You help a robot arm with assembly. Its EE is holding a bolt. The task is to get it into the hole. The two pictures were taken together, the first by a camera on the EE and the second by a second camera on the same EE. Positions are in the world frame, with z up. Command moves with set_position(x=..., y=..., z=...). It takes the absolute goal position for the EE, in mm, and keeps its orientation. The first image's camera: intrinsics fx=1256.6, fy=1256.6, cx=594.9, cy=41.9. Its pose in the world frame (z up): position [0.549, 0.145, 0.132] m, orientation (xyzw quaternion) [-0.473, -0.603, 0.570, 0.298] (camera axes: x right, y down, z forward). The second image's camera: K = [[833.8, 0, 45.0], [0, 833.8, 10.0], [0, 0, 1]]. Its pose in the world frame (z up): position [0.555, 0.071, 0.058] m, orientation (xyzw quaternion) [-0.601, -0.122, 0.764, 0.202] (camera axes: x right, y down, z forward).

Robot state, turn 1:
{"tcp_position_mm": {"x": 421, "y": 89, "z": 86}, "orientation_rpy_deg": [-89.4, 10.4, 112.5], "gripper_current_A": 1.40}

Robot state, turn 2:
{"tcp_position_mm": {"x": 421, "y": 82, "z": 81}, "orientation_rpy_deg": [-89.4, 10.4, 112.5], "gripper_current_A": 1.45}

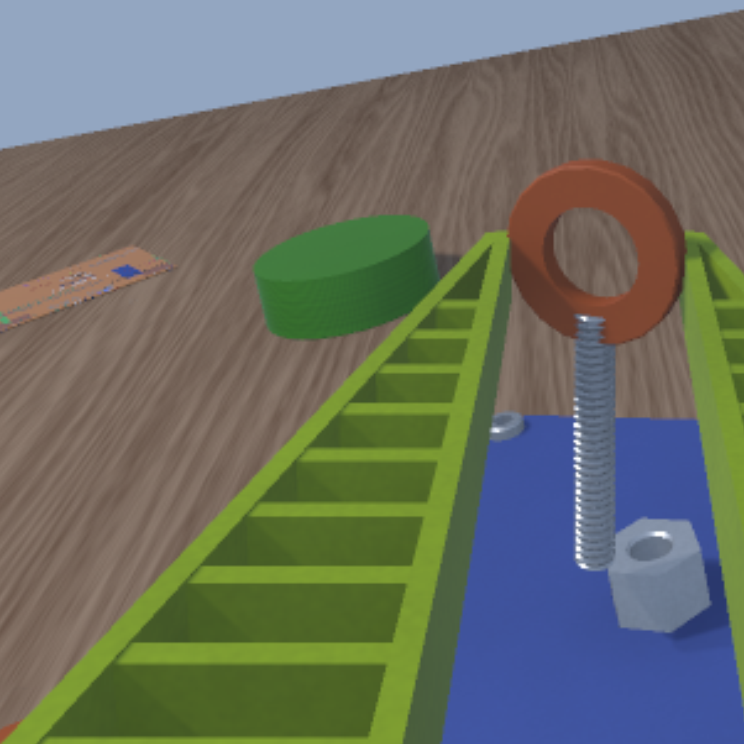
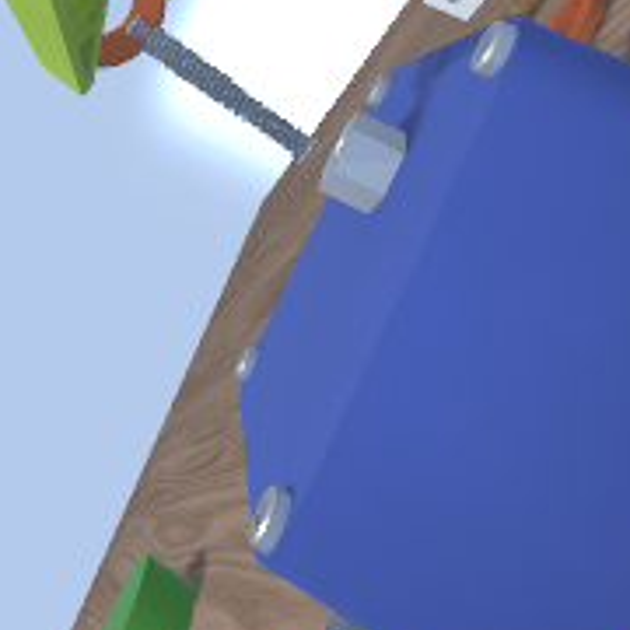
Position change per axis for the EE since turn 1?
{"x": 0, "y": -7, "z": -5}
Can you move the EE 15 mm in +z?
set_position(x=421, y=82, z=96)
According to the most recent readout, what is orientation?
[-89.4, 10.4, 112.5]
